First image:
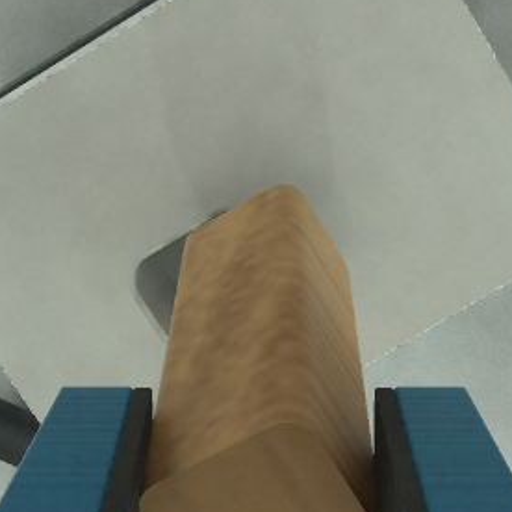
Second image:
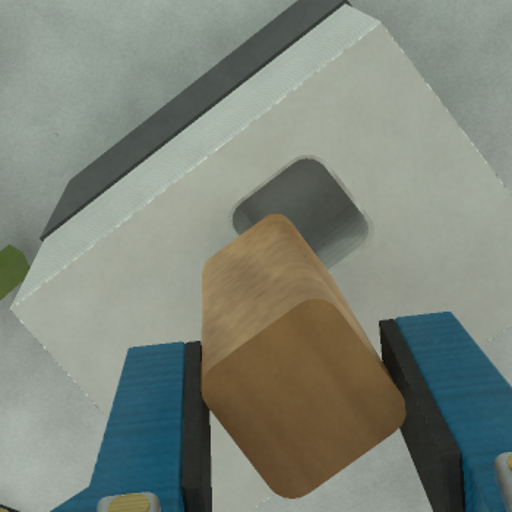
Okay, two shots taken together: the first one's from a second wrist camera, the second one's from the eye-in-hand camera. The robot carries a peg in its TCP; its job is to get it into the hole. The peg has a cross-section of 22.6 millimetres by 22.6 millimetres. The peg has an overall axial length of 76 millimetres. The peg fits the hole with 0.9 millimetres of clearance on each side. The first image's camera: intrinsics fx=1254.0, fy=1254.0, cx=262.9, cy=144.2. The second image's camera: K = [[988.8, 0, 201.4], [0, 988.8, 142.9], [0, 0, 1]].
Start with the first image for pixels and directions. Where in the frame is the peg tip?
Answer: (267, 261)
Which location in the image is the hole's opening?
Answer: (218, 294)
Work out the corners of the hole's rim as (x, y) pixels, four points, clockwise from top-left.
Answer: (123, 272), (240, 202), (312, 315), (196, 383)
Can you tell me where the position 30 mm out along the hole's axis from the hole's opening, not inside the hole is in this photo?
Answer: (211, 353)
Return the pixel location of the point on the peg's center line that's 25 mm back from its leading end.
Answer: (266, 328)
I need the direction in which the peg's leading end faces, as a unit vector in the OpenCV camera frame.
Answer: [0.01, -0.31, 0.95]
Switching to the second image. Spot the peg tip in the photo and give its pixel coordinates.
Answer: (268, 279)
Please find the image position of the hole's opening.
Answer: (301, 226)
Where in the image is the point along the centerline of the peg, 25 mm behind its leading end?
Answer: (276, 308)
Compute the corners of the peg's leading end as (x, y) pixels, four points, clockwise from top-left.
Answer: (194, 268), (279, 206), (341, 290), (257, 351)
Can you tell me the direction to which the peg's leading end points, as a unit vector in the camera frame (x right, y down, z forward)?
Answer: [0.00, -0.08, 1.00]
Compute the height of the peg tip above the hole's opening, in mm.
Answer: 8.3
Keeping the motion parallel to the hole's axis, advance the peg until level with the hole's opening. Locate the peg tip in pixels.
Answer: (265, 266)
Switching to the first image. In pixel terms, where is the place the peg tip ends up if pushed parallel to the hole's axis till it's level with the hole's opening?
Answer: (267, 248)
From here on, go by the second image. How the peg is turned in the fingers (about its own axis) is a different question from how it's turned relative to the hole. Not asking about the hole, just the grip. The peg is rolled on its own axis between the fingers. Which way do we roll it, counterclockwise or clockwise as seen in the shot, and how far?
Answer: Clockwise, 30°
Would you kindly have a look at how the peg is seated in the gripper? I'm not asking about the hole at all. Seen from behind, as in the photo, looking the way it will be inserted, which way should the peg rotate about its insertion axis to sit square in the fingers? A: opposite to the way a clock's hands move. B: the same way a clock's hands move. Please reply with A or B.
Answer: B
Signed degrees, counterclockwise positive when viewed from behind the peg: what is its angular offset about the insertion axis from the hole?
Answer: -2
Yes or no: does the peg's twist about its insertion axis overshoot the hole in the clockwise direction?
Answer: Yes
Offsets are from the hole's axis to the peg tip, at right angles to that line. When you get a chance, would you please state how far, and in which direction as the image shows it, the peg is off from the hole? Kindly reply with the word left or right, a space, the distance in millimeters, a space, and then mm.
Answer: left 9.8 mm
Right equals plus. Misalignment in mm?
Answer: -9.8 mm
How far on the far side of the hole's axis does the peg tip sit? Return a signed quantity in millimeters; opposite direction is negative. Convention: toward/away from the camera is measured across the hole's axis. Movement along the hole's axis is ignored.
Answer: 7.0
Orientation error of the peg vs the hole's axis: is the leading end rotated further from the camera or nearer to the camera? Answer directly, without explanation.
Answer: further
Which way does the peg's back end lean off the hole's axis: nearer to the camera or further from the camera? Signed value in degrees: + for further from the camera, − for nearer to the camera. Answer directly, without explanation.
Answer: -7
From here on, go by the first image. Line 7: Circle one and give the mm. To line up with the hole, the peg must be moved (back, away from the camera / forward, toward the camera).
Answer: Back, away from the camera, 8.9 mm
